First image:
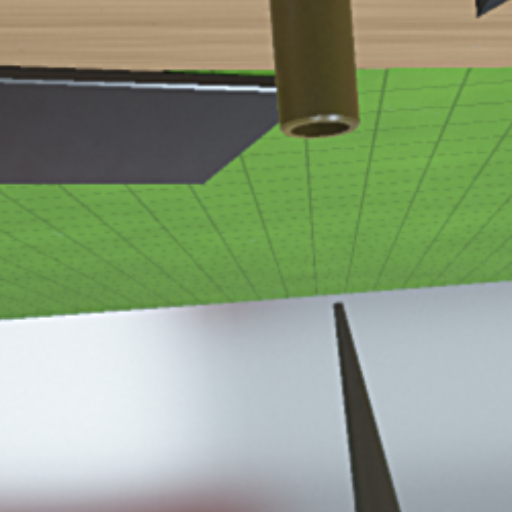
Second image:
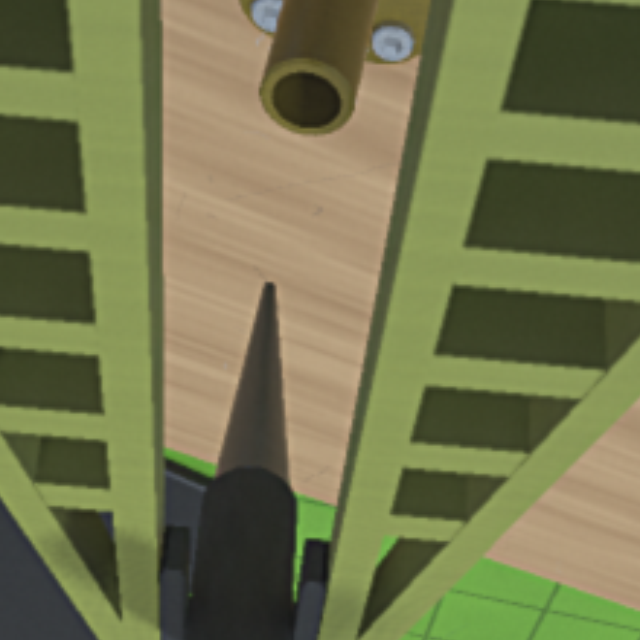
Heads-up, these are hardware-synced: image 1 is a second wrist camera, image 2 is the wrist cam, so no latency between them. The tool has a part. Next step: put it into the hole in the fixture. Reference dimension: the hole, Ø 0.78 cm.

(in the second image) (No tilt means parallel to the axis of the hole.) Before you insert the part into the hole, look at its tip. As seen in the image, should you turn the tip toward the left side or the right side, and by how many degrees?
The right side, 4.1 degrees
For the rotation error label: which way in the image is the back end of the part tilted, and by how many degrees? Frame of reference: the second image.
Right, 4.1°
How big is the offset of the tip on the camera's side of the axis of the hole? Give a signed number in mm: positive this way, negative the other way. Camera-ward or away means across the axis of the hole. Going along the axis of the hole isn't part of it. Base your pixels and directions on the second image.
-5
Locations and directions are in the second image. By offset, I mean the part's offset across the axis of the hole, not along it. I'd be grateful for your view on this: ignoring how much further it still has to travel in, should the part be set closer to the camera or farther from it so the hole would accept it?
closer
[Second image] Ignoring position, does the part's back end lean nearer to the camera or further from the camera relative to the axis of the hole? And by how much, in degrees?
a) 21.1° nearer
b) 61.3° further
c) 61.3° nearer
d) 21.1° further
a
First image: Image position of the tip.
(338, 304)
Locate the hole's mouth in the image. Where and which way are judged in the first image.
(320, 129)
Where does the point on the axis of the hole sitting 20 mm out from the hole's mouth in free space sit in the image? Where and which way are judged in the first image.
(332, 283)
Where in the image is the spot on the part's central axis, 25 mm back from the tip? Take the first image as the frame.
(370, 474)
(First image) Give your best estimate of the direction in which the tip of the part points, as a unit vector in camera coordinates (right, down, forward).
[-0.18, -0.95, 0.25]
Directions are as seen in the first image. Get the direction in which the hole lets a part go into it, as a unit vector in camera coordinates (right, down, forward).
[-0.08, -0.99, -0.11]
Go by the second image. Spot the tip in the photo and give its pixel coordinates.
(269, 287)
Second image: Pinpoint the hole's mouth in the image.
(306, 100)
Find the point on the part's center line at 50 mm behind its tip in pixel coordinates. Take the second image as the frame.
(243, 583)
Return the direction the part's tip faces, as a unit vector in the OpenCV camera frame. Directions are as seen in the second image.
[0.06, -0.66, 0.75]
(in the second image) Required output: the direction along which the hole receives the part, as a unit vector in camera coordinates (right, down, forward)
[0.19, -0.86, 0.46]
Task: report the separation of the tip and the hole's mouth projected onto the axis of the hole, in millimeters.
22 mm
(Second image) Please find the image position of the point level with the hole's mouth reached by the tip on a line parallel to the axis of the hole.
(306, 138)
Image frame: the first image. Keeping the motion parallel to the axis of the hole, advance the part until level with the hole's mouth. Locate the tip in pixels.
(324, 138)
